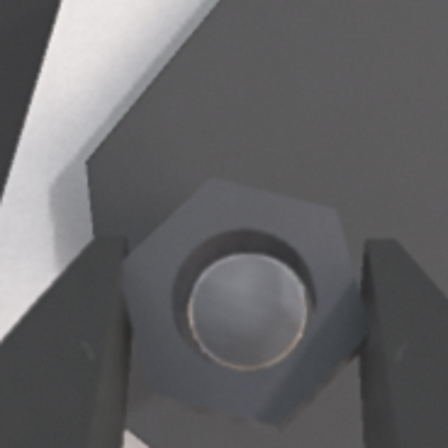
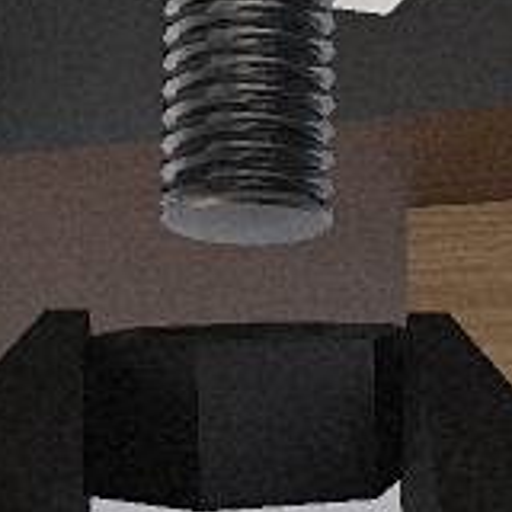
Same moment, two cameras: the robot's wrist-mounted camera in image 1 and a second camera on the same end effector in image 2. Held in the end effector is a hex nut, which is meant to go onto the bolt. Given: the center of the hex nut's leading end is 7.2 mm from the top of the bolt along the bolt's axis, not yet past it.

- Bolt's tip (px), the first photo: [247, 311]
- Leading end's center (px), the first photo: [247, 318]
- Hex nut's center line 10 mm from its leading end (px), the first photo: [243, 299]
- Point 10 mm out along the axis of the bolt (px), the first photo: [247, 320]
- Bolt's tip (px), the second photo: [247, 224]
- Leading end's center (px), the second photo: [245, 330]
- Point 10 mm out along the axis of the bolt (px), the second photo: [245, 373]
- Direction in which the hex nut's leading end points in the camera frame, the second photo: [-0.02, -1.00, -0.04]
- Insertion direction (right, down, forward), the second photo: [0.00, -0.98, 0.20]
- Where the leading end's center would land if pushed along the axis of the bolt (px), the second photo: [247, 224]
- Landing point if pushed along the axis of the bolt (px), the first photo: [247, 312]

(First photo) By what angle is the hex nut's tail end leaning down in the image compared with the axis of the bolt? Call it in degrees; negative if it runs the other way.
-14.2

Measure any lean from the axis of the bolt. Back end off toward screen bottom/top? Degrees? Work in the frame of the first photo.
Toward screen top, 14.2°

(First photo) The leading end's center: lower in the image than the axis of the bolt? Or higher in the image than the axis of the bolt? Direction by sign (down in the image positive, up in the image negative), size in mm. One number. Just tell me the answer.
0.1

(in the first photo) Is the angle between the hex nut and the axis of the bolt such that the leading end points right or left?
Right

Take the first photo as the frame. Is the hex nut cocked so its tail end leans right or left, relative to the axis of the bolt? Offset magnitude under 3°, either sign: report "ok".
ok
